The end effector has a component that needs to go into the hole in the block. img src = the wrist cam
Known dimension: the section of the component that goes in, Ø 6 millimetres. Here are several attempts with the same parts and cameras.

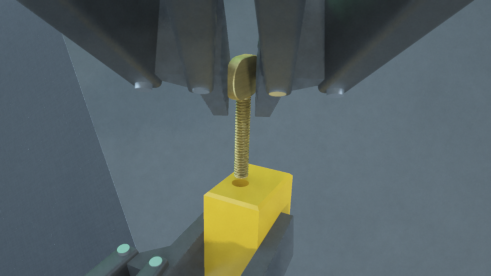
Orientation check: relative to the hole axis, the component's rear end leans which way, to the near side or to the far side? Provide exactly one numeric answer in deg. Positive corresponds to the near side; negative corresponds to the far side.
+0.1
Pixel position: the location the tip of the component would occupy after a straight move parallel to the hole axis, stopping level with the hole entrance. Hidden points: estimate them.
(240, 180)
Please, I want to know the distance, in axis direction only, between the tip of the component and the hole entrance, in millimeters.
2.0 mm

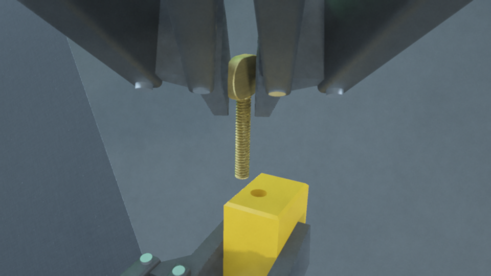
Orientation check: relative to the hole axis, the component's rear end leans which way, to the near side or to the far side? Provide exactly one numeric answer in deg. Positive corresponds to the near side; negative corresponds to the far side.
0.0
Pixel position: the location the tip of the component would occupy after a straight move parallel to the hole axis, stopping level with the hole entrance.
(241, 192)
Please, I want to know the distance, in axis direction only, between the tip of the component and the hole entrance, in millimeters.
7.5 mm

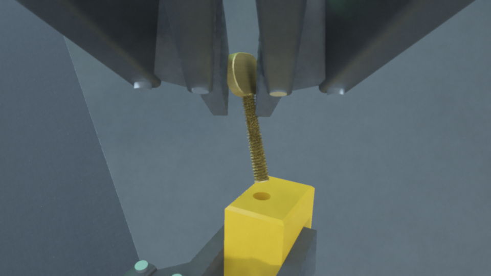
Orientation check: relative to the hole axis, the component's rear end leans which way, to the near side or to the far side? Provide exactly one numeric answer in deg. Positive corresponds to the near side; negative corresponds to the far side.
-15.7
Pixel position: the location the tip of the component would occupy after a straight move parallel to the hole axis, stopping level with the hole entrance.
(261, 197)
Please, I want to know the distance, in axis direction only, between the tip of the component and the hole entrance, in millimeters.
6.9 mm

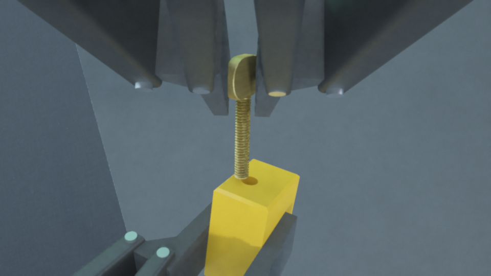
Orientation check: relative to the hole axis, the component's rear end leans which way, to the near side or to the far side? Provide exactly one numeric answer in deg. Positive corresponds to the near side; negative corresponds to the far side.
-4.4
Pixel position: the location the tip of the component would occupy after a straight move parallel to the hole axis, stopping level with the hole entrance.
(240, 180)
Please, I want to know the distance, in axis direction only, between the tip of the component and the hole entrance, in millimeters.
1.8 mm

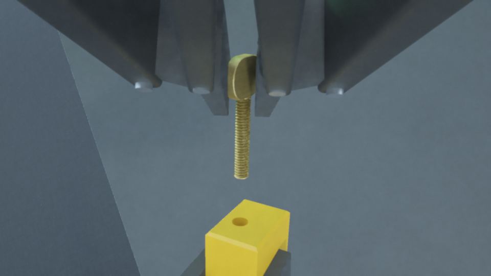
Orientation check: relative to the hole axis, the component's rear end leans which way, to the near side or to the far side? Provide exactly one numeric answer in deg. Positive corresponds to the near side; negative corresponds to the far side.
0.0
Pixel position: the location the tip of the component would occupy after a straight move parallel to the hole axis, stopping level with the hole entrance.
(240, 221)
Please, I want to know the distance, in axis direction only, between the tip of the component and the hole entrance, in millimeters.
21.1 mm

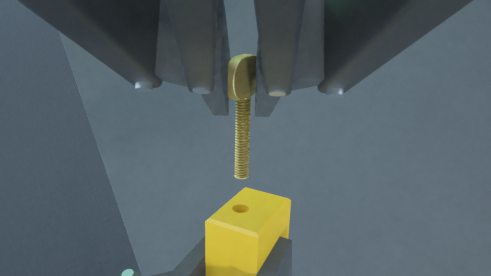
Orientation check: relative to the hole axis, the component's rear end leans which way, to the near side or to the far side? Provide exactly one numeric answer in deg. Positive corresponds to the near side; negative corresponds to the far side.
0.0
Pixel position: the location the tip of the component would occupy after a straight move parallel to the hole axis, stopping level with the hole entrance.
(240, 208)
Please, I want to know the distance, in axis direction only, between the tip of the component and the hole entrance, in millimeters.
14.6 mm
